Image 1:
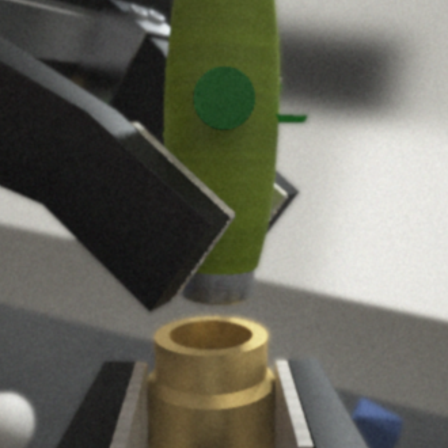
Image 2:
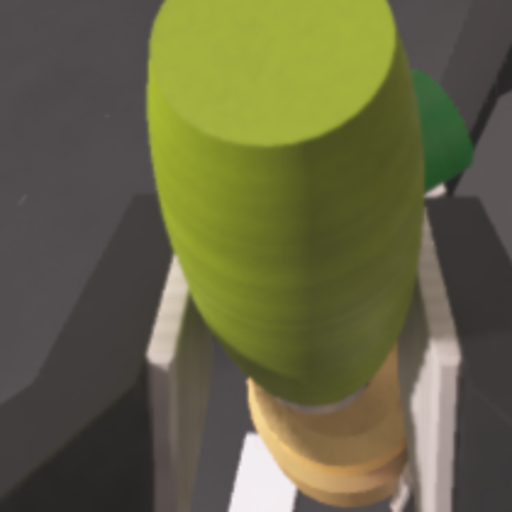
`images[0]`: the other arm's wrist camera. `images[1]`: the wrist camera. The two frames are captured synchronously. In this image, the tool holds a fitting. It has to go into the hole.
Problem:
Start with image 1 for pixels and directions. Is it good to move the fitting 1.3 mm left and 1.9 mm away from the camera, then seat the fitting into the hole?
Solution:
No. That move goes the wrong way. Tilt the fitting's back end 3° away from the camera, pivoting on its tip. Move the fitting 1.3 mm left and 1.9 mm toward the camera. Then guide it straight in.
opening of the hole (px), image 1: (210, 333)
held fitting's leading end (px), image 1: (217, 293)
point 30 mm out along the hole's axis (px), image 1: (209, 181)
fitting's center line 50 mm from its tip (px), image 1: (223, 34)
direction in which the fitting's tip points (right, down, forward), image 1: [-0.03, 0.99, 0.12]
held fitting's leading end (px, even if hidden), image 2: (317, 343)
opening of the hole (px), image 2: (340, 360)
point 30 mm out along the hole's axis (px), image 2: (324, 281)
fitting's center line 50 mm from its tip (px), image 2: (285, 127)
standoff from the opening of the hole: 7.5 mm
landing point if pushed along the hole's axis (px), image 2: (321, 359)
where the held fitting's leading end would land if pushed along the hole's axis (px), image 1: (217, 330)
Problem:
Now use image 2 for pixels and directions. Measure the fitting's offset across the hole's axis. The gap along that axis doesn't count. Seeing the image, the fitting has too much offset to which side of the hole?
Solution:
The left
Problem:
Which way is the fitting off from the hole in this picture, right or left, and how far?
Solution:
Left, 2.3 mm
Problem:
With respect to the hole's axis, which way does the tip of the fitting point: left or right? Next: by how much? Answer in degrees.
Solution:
left, 1°
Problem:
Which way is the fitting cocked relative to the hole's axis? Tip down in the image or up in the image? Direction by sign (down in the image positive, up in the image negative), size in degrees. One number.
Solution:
+3
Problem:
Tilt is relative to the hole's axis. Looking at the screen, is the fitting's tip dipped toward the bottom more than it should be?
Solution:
Yes
